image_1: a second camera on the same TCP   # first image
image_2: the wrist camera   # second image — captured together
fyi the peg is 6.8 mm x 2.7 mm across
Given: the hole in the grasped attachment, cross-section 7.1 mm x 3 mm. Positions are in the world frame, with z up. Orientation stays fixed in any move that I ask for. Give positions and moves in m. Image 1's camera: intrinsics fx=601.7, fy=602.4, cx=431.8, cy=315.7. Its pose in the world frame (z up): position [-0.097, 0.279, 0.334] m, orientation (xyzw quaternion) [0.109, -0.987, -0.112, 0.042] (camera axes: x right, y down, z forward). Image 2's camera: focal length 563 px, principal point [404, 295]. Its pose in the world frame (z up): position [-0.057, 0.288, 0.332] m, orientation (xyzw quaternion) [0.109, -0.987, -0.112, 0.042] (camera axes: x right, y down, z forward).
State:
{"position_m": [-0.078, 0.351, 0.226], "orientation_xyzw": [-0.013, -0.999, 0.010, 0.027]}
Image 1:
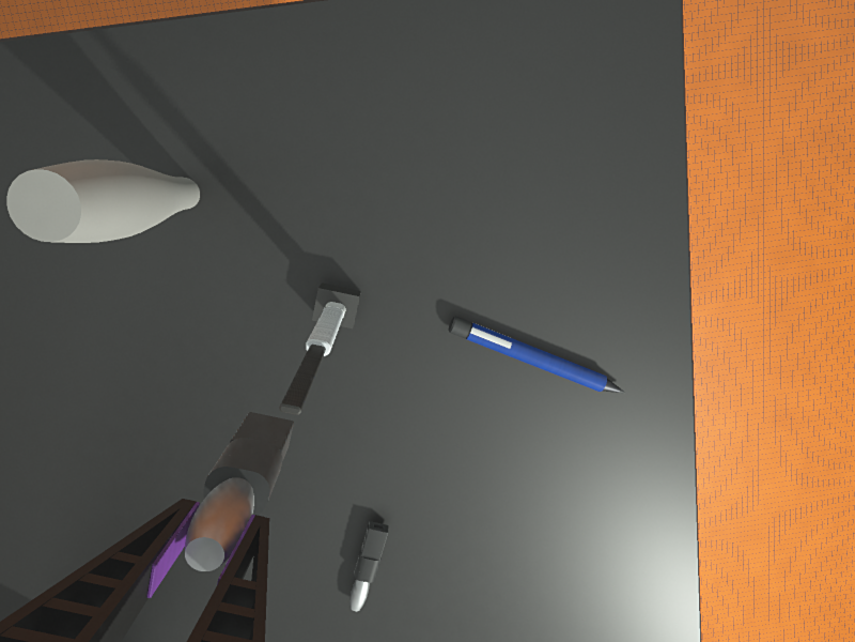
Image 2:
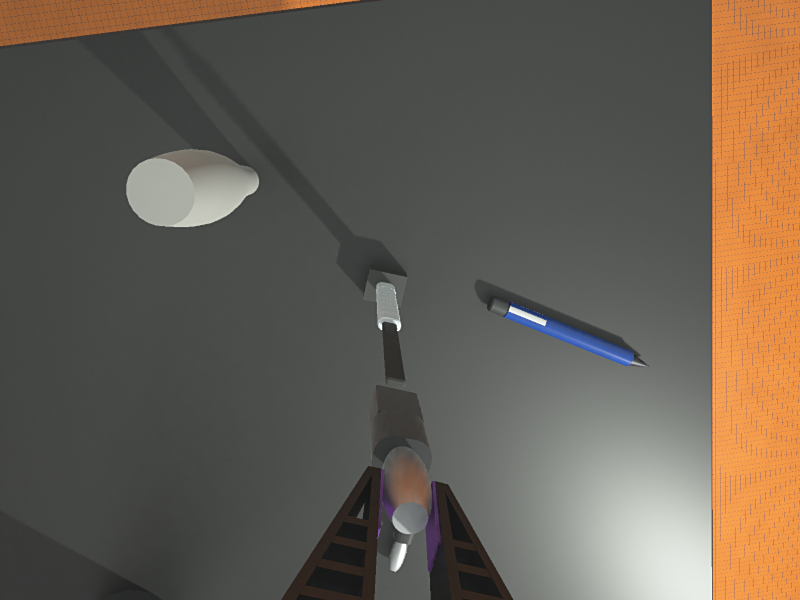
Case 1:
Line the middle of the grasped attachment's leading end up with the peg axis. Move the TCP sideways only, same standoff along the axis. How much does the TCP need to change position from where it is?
[-0.002, 0.003, 0.000]
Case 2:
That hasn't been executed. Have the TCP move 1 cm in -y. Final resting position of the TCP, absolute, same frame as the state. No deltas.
[-0.078, 0.341, 0.226]
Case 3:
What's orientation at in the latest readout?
[-0.013, -0.999, 0.010, 0.027]
